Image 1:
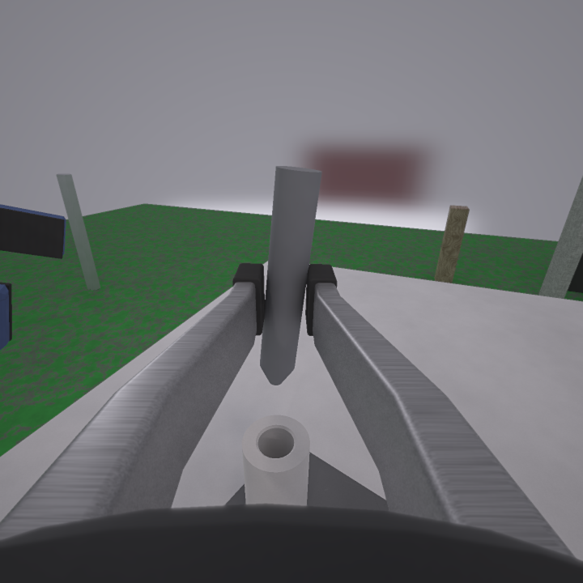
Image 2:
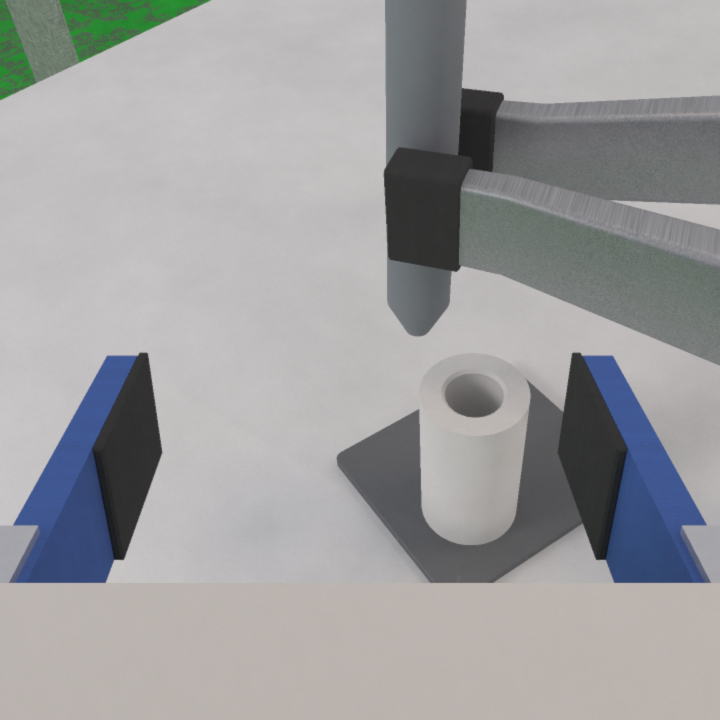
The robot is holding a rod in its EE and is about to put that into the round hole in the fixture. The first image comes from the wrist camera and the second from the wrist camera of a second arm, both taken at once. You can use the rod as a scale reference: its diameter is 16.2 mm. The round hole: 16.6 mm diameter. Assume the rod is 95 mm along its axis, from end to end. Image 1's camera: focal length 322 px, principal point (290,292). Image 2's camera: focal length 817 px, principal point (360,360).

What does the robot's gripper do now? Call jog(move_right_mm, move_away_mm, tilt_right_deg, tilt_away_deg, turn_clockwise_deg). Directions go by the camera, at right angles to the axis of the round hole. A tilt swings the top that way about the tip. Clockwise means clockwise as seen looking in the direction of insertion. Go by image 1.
jog(0.0, -16.1, -5, 1, 0)
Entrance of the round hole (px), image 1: (276,440)
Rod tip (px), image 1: (275,380)
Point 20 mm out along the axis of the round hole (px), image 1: (275,407)
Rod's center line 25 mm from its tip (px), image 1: (280,336)
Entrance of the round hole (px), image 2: (474,392)
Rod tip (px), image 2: (417,329)
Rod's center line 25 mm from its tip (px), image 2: (419,250)
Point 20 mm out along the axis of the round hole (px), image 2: (476,342)
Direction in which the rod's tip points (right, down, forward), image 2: [0.03, 0.75, 0.66]
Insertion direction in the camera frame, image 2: [0.07, 0.69, 0.72]
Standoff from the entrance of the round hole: 0.021 m
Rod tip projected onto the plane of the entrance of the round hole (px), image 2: (418,382)
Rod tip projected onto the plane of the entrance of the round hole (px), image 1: (275,414)

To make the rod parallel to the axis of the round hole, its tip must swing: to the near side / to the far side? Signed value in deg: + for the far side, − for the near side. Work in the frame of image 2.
5

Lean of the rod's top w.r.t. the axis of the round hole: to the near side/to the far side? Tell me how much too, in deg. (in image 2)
5 degrees to the far side

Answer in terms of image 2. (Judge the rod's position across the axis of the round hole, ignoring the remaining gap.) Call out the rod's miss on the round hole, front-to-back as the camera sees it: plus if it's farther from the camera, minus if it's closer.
+4 mm

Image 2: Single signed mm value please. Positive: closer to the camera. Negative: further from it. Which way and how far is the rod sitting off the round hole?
-4
